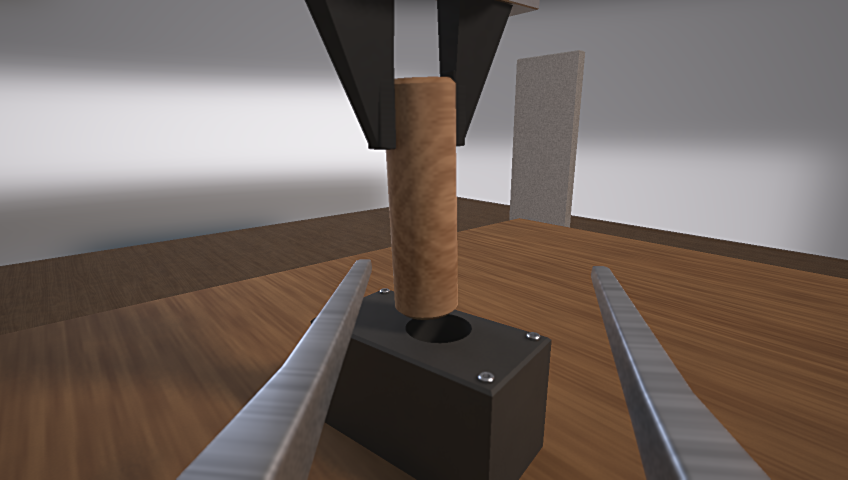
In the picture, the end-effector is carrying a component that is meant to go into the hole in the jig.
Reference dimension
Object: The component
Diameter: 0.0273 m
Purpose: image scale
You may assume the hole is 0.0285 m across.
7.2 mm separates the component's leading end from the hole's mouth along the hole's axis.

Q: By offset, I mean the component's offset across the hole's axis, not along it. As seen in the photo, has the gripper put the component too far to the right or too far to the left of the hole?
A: It has put it too far to the left.
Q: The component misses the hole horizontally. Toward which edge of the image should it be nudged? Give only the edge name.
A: right
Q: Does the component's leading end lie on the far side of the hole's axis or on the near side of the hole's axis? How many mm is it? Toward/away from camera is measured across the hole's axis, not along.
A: far side, 4.5 mm
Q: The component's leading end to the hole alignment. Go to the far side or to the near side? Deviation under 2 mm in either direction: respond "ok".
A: near side
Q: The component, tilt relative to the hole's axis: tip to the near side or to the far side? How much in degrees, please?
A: far side, 2.0 deg
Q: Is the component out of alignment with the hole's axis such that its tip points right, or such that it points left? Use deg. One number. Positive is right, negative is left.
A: 1.5
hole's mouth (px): [438, 327]
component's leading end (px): [426, 307]
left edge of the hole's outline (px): [405, 327]
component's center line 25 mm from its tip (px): [424, 252]
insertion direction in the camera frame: [0.01, 0.96, 0.28]
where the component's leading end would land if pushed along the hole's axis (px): [426, 322]
